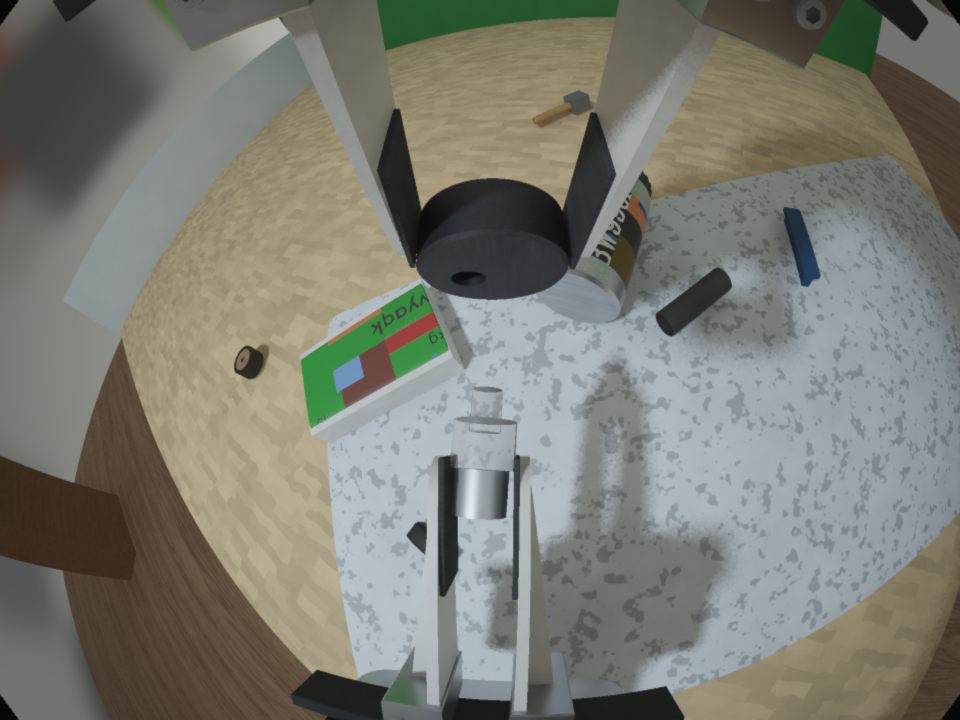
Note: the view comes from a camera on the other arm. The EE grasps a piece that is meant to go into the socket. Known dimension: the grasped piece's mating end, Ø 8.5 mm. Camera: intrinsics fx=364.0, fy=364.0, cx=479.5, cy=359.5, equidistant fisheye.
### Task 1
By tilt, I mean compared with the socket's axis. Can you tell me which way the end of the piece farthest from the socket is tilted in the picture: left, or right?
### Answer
Left
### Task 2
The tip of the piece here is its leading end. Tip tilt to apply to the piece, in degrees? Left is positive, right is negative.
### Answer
+4°
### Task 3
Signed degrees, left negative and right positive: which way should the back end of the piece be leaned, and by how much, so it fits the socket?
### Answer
+4°
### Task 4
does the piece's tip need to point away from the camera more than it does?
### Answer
no
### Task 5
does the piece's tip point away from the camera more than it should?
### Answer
yes
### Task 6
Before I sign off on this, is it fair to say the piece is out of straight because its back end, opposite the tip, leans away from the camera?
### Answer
No
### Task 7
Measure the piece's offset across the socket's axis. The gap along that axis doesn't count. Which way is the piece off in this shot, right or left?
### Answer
It's off to the right.
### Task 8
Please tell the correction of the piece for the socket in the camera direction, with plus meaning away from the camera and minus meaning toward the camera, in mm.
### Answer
-6.1 mm
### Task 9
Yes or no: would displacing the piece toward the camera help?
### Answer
Yes
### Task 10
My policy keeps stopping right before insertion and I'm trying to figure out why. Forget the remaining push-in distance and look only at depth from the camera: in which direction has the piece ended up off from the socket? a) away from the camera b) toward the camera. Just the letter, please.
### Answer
a
